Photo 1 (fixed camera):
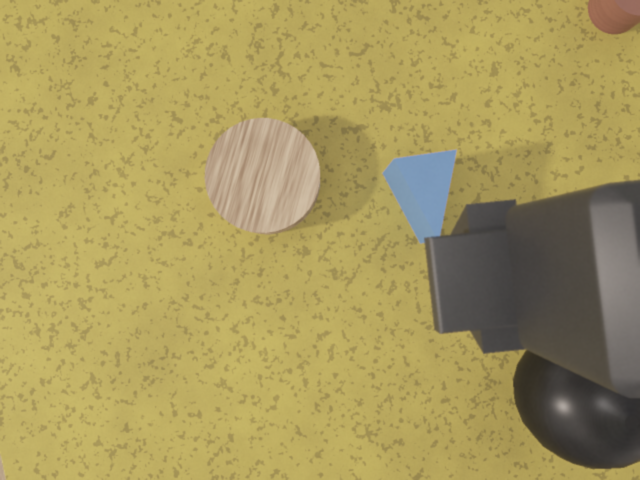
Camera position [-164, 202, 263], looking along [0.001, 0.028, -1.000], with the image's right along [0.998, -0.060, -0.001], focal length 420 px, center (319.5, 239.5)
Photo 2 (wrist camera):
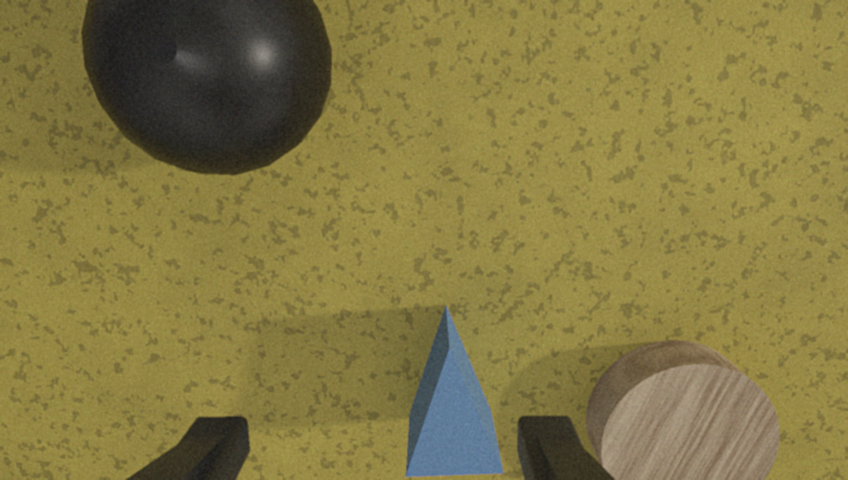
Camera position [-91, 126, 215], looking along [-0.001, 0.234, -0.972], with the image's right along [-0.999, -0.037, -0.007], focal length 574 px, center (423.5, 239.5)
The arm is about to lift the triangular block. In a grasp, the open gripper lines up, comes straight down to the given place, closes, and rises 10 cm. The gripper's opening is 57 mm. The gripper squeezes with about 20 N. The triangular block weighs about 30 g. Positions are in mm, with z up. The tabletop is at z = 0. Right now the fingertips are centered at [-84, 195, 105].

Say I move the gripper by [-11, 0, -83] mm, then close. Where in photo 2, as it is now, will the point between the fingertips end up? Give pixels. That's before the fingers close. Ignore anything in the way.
[431, 302]

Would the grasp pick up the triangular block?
No
